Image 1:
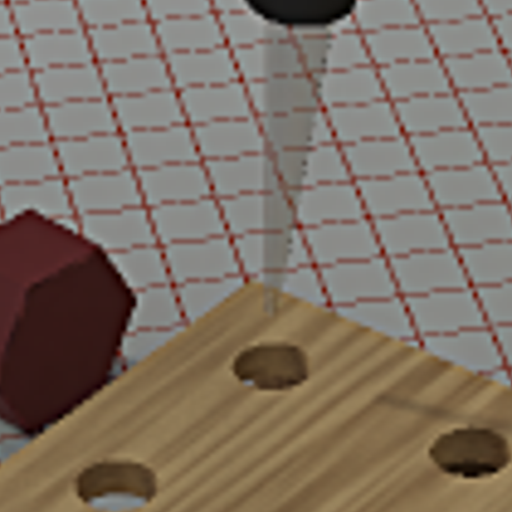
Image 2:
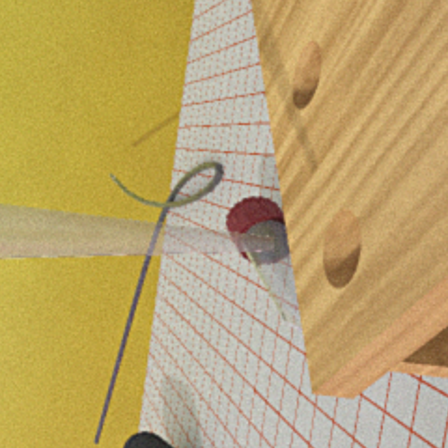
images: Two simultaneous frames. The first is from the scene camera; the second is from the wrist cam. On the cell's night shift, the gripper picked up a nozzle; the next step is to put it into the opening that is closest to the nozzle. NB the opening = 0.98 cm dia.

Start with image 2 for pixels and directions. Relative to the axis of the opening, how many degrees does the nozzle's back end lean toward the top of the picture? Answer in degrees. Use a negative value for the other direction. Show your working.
Tip at (272, 244)
30 mm back along its center line: (27, 232)
If it were straight, that would be at (28, 220)
The difference has a component of 12.7 px toward the bottom of the picture
At about 7.56 px/mm, that's 12.7 / 7.56 = 1.7 mm
Its back end leans asin(1.7 / 30) = 3° that way, so its tip points toward the top of the picture
So: -3

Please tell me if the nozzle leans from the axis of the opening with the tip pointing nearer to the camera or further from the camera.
nearer
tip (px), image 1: (271, 310)
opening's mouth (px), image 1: (272, 366)
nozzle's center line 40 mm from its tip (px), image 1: (298, 12)
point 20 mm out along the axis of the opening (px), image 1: (273, 227)
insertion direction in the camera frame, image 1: [-0.04, 0.91, 0.41]
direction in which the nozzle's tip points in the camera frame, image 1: [-0.11, 0.94, 0.32]
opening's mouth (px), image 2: (341, 248)
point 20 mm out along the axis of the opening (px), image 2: (172, 232)
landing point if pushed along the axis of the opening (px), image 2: (341, 251)
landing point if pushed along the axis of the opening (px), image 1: (270, 365)
